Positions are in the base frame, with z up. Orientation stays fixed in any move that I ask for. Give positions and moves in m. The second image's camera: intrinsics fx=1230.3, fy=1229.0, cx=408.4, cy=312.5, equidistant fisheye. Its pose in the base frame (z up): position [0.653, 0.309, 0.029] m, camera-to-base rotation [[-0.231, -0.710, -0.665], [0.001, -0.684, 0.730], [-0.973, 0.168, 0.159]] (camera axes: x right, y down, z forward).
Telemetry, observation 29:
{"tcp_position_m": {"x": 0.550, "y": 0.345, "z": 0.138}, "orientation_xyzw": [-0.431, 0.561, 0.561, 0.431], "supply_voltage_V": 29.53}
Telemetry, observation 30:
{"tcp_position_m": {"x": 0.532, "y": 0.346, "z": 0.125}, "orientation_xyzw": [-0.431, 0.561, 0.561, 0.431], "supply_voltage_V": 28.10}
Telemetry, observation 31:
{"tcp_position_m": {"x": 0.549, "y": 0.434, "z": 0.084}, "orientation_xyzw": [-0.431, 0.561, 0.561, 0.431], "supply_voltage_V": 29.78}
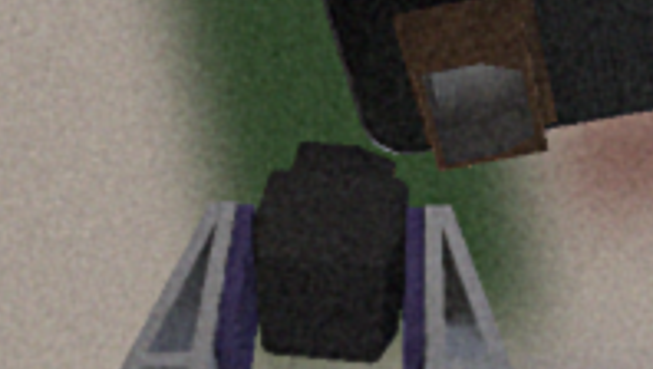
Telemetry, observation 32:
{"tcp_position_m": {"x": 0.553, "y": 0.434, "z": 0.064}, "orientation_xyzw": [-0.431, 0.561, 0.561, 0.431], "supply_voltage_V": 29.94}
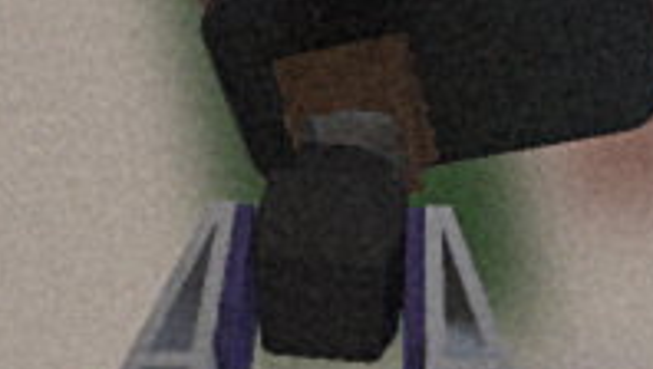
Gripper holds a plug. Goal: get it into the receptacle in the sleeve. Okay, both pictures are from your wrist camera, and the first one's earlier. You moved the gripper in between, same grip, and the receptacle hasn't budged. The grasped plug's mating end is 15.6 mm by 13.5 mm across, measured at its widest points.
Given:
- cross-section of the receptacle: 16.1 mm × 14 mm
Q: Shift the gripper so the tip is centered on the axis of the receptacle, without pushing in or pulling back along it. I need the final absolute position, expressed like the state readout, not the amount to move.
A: {"x": 0.552, "y": 0.434, "z": 0.063}
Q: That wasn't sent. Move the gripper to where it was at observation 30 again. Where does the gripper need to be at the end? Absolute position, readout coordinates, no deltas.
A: {"x": 0.532, "y": 0.346, "z": 0.125}
